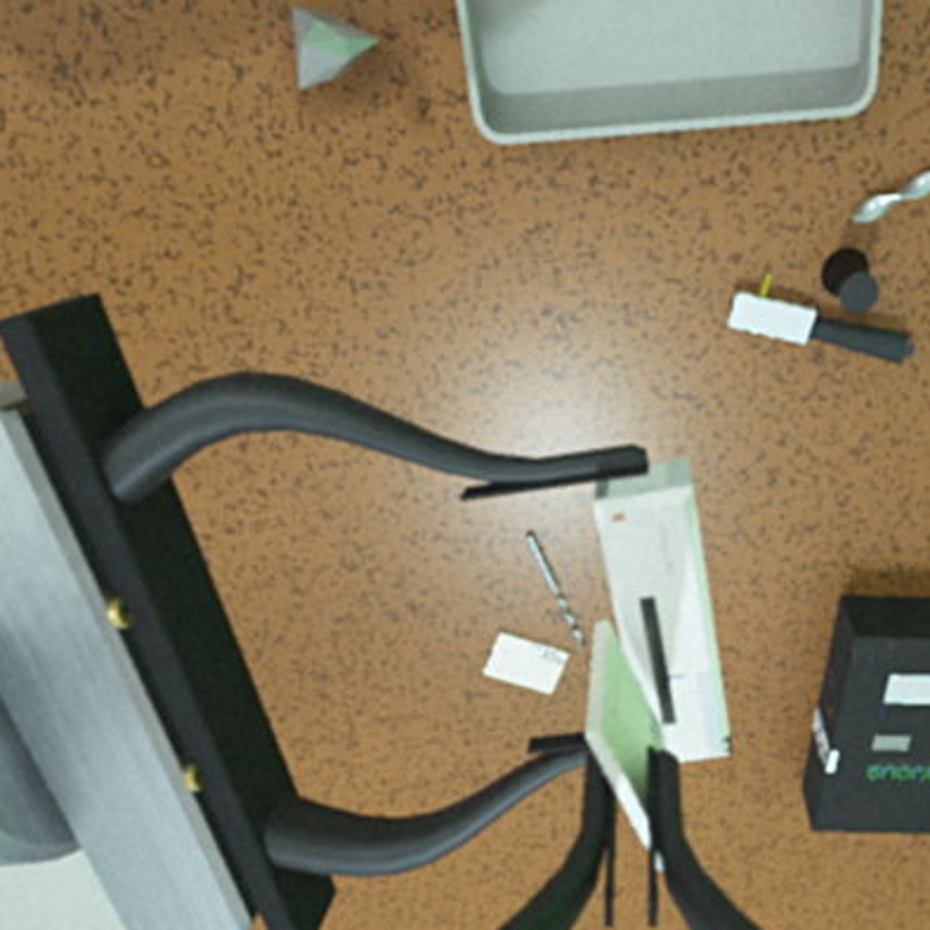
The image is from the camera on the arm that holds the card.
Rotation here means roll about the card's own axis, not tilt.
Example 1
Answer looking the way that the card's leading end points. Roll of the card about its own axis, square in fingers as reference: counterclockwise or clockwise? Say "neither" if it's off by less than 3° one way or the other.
Counterclockwise
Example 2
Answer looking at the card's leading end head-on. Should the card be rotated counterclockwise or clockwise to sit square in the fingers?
Counterclockwise
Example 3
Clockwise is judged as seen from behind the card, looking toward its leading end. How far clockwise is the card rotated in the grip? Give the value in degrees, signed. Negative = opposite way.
-24
